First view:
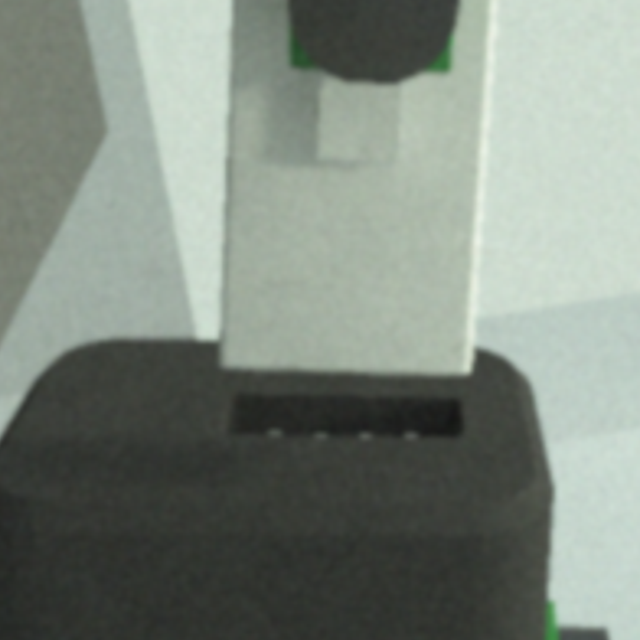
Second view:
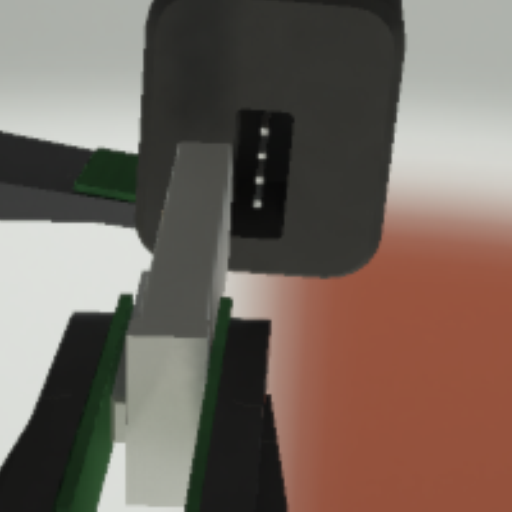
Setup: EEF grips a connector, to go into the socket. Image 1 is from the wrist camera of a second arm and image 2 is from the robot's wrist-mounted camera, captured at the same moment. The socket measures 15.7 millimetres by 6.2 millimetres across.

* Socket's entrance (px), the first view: (343, 415)
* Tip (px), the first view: (345, 357)
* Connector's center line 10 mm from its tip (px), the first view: (354, 199)
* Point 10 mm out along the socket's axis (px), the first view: (348, 270)
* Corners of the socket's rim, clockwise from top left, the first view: (228, 393), (461, 397), (465, 437), (217, 434)
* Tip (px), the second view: (203, 205)
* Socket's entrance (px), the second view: (259, 175)
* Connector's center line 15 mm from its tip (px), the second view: (186, 303)
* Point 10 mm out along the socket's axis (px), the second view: (251, 230)
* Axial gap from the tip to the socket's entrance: 6 mm
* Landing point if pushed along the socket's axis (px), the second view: (211, 173)
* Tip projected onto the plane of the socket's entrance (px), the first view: (342, 450)
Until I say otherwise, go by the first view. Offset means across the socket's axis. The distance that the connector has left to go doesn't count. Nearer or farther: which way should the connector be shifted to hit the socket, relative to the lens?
Farther
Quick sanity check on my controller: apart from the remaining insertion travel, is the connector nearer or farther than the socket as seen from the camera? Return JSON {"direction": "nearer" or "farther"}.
{"direction": "nearer"}
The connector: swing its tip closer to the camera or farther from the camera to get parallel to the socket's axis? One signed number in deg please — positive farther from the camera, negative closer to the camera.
+1
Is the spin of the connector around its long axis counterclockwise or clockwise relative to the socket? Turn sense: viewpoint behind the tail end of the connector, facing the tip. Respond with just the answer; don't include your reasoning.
Counterclockwise
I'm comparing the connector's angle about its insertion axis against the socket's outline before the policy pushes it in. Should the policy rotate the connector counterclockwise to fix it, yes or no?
No.
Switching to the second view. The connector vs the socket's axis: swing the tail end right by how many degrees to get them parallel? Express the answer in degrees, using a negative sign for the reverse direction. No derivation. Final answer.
-1
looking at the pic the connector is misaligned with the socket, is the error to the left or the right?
to the left
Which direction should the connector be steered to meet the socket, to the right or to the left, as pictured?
It should be steered to the right.
